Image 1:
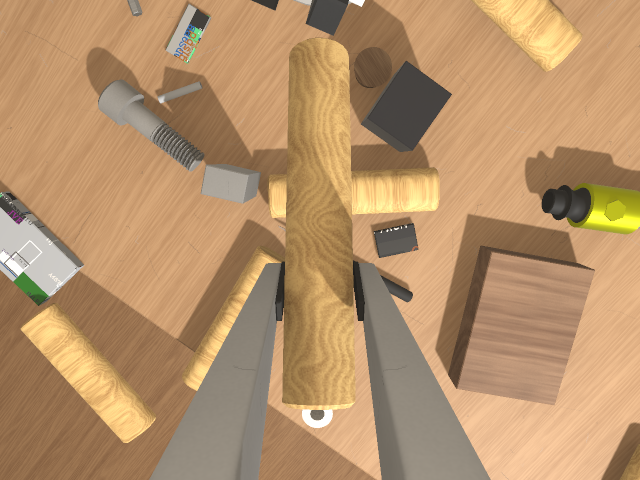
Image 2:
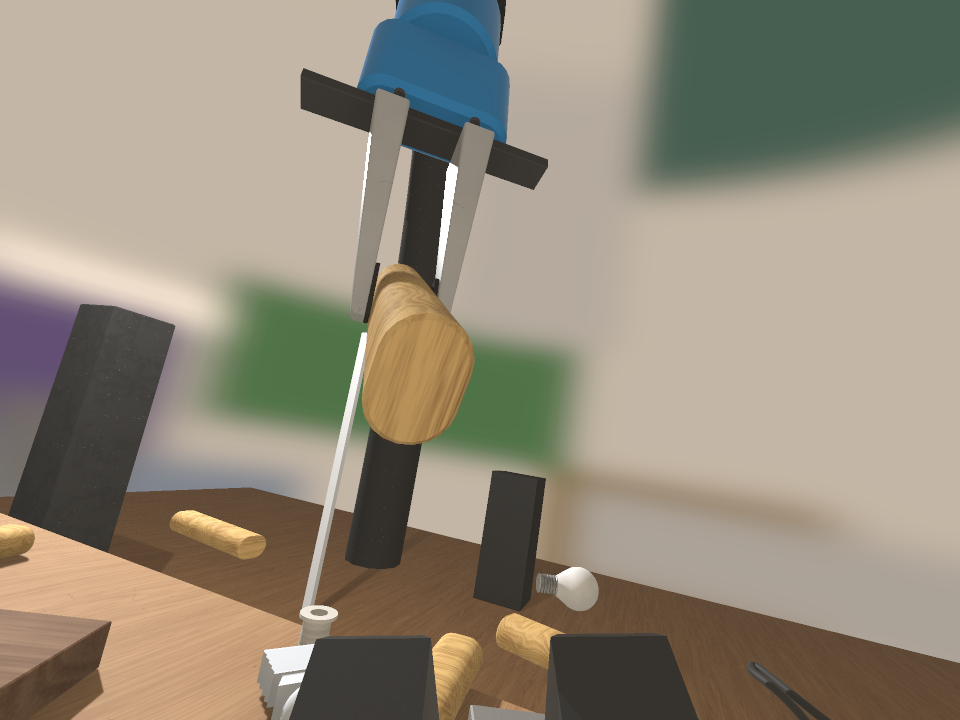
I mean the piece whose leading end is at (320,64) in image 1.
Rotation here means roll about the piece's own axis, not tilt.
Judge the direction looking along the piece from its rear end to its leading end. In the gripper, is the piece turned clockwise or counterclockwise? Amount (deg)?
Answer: Counterclockwise, 5°

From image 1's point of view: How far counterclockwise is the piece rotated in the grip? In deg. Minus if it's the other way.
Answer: 5

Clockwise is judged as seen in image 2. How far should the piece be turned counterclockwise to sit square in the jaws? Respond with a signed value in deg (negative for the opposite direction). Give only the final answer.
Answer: 5

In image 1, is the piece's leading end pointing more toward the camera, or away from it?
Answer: Away

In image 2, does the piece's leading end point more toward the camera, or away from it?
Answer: Toward
